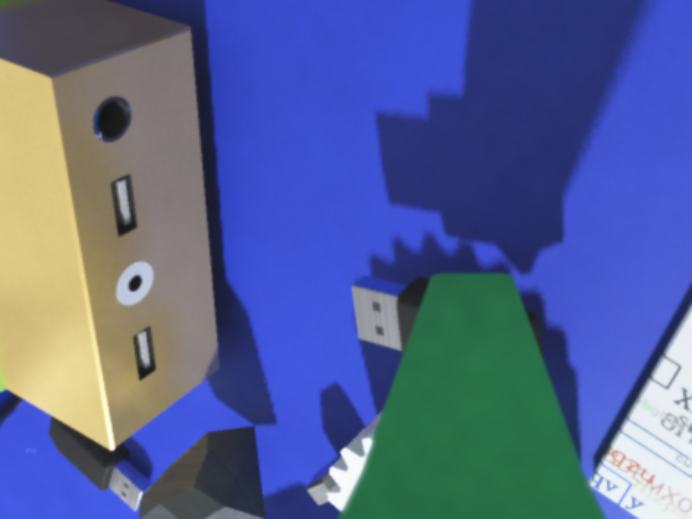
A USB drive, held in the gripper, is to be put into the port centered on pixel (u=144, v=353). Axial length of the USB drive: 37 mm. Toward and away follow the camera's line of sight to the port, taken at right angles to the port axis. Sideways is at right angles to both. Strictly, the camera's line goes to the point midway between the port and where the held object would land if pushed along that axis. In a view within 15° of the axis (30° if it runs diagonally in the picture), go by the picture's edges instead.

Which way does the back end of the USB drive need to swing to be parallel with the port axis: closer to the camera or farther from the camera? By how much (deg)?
Farther, 7.6°
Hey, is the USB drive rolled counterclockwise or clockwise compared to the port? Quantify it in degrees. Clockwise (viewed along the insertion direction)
Clockwise, 0.9°
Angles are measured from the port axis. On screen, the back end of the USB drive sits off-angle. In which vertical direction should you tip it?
Down
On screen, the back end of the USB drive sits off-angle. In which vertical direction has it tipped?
Up
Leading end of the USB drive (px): (361, 307)
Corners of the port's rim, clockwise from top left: (132, 336), (150, 324), (156, 369), (139, 381)
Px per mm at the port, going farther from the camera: 3.0
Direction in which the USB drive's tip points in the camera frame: [-0.86, -0.16, 0.49]
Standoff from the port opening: 46 mm
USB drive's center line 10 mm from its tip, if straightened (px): (404, 325)
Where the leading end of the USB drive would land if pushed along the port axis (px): (187, 231)
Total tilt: 10.0°
